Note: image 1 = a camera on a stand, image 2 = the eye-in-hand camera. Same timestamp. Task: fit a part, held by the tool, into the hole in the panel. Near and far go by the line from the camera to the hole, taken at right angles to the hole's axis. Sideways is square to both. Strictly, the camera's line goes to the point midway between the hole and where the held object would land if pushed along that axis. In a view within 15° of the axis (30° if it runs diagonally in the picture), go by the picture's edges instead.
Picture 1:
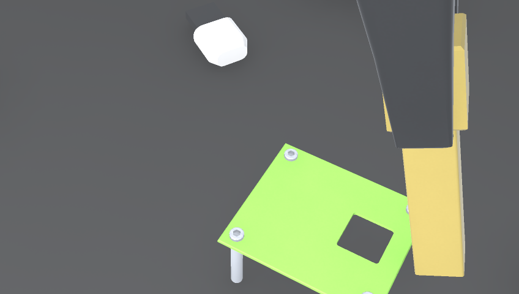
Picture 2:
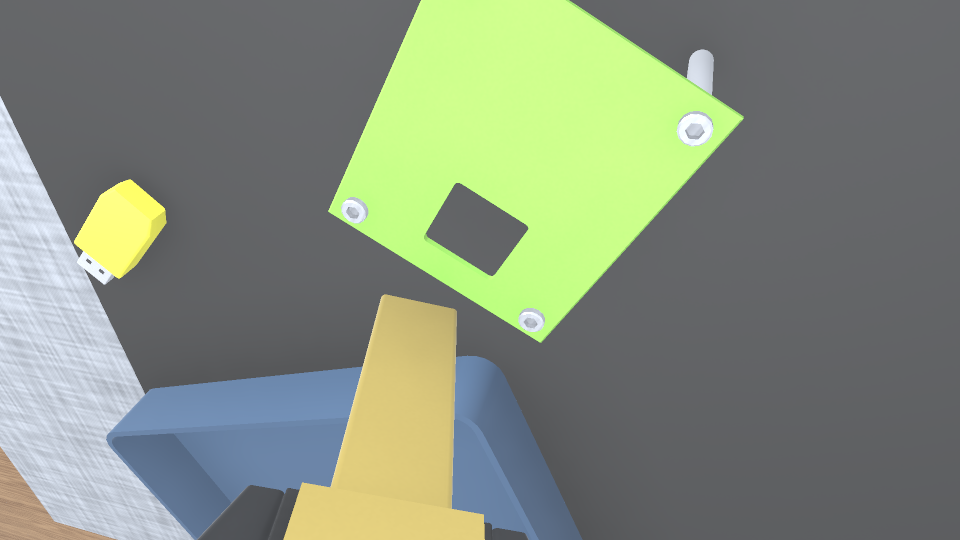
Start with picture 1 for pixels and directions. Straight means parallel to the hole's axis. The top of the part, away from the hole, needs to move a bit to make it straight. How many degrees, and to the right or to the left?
19° to the right

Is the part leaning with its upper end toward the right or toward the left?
Its upper end is leaning toward the left.

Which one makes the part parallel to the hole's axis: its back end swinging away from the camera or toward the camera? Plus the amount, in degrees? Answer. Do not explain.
Toward, 12°

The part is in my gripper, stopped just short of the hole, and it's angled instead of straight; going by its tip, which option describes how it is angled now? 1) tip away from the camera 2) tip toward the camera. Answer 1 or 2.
2

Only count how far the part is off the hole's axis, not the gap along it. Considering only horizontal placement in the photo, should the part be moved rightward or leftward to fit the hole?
It should be moved leftward.

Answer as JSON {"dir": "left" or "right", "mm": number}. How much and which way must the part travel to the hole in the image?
{"dir": "left", "mm": 29.2}

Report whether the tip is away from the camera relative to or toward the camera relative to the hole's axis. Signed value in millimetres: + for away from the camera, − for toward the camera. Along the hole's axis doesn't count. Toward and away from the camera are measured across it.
-2.2

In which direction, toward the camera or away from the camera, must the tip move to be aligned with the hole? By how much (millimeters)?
Away, 2.2 mm

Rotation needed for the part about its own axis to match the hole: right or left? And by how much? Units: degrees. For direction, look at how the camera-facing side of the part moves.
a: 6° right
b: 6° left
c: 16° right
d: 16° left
d

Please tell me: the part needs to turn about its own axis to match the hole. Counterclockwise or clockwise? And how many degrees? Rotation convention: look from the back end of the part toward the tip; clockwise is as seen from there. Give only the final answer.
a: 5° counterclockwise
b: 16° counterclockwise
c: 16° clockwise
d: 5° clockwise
c
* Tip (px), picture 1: (440, 259)
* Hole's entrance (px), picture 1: (365, 237)
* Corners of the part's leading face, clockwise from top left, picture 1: (418, 242), (465, 244), (464, 277), (414, 274)
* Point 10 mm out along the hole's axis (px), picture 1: (369, 223)
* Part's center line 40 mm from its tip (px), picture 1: (433, 173)
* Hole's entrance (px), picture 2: (474, 233)
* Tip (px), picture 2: (412, 334)
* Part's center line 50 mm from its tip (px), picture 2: (389, 484)
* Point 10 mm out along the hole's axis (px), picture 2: (459, 259)
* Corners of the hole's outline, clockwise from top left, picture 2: (456, 180), (530, 227), (490, 281), (422, 238)
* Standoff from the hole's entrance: 7.1 mm
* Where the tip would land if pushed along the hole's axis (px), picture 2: (423, 315)
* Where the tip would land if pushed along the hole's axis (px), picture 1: (436, 268)

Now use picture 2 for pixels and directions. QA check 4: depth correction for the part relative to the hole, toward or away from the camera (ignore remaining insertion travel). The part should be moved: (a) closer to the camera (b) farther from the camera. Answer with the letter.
a

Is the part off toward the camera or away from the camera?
away from the camera
